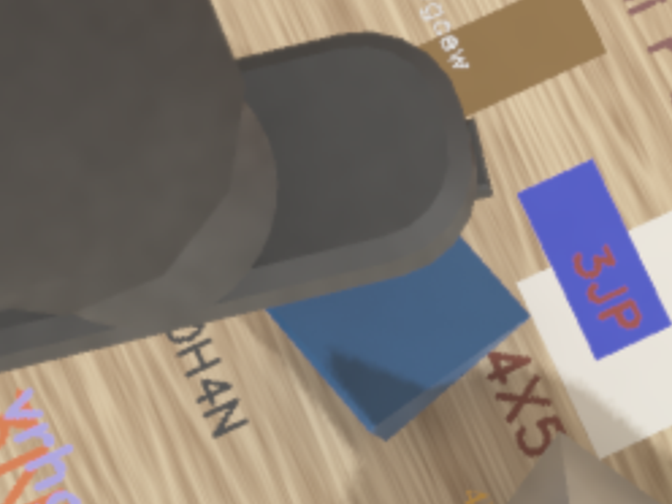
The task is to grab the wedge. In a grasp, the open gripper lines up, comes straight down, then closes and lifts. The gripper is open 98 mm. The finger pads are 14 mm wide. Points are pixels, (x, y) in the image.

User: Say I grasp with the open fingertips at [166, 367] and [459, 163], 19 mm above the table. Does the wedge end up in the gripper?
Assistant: No.
